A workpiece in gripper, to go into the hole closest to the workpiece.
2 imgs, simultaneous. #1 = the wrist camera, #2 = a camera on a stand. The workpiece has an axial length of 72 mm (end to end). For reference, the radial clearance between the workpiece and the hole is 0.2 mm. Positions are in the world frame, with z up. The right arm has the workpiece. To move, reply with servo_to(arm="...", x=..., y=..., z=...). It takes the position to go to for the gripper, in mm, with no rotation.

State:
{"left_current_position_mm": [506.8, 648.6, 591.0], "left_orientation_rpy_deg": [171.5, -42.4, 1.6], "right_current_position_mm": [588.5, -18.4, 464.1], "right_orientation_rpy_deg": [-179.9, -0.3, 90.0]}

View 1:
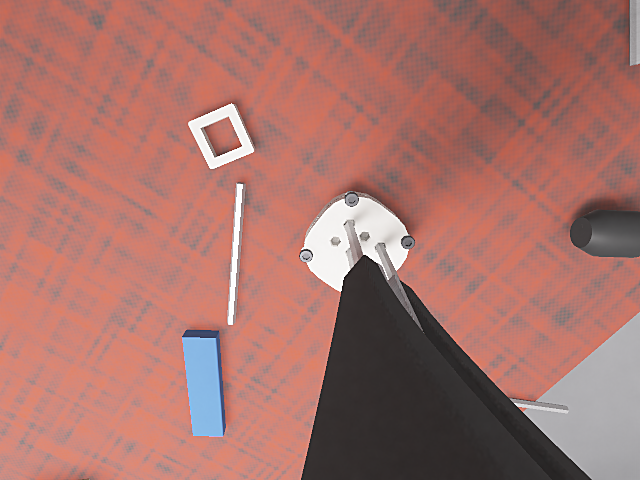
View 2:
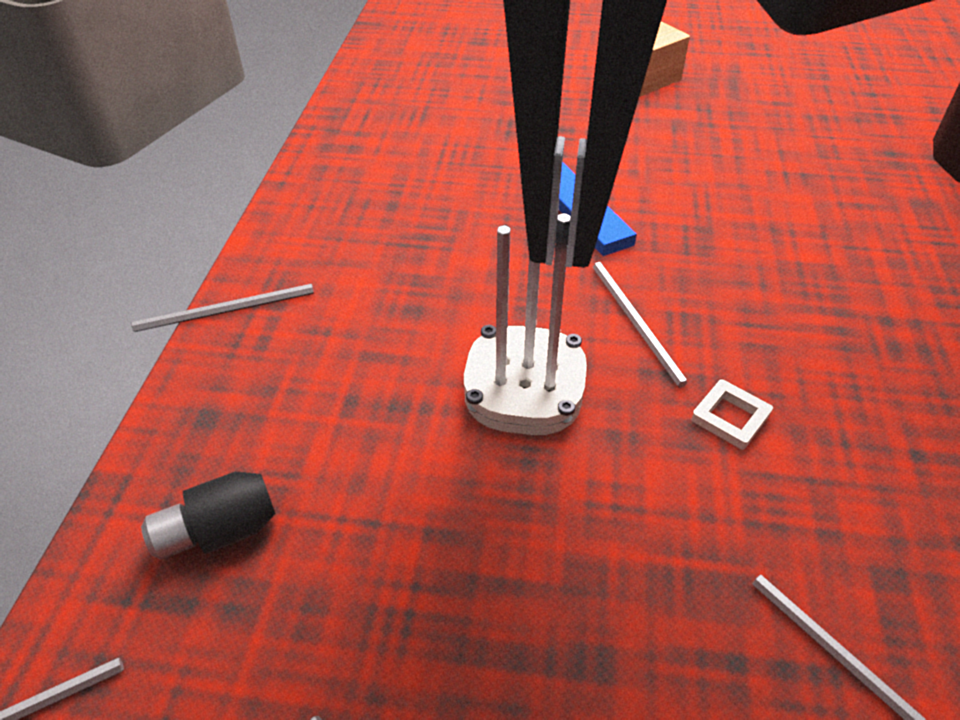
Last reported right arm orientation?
[-179.9, -0.3, 90.0]

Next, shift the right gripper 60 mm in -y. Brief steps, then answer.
Now at [588.5, -18.4, 464.1]
Move by [0.0, -60.0, 0.0]
x: 588.5 + 0.0 = 588.5
y: -18.4 - 60.0 = -78.4
z: 464.1 + 0.0 = 464.1
Final answer: servo_to(arm="right", x=588.5, y=-78.4, z=464.1)
